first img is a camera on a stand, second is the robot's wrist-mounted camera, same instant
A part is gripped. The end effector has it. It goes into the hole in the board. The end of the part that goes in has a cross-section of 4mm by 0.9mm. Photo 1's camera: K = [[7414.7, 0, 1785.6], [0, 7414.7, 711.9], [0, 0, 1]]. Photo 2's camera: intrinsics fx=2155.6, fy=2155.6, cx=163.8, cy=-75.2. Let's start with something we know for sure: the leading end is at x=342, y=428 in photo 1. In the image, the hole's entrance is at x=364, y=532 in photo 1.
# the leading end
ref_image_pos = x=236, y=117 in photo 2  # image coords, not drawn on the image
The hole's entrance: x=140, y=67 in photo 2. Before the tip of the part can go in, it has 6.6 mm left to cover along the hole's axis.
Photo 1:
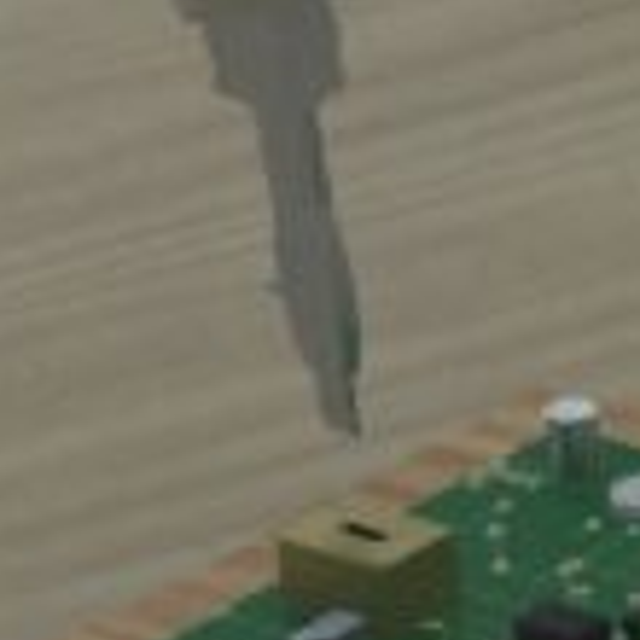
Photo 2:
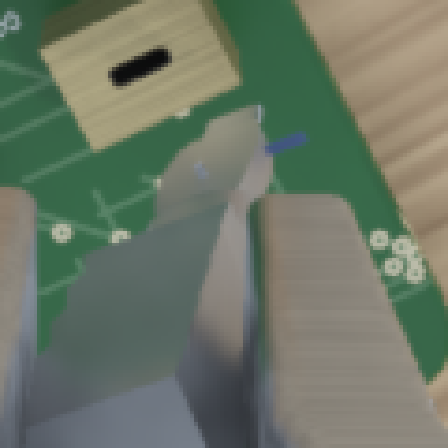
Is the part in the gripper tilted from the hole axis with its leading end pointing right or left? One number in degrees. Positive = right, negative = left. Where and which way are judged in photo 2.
+7

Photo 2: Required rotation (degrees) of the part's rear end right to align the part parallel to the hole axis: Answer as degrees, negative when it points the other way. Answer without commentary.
+7
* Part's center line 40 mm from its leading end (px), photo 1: x=268, y=17
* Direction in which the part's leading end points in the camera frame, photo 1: [0.03, 0.80, 0.59]
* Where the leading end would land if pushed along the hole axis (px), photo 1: x=350, y=499
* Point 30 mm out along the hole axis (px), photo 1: x=328, y=201

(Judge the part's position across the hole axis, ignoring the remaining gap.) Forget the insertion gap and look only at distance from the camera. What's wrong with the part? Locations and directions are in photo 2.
Too far from the camera.

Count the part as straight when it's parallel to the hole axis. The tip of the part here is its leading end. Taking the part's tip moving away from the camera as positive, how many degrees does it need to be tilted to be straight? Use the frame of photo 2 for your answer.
-6°

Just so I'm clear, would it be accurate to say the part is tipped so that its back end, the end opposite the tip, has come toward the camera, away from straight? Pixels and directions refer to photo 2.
Yes
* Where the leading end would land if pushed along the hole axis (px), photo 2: x=233, y=83
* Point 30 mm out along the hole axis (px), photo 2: x=135, y=244
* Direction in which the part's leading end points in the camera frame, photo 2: [0.12, -0.18, 0.98]
